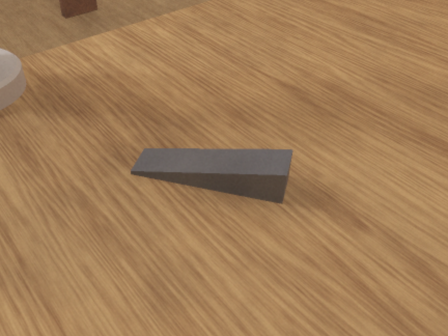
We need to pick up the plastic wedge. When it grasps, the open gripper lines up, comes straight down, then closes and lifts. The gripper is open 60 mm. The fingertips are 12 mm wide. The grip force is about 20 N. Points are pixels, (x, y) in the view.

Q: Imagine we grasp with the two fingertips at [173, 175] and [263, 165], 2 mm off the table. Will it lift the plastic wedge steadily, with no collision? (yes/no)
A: no
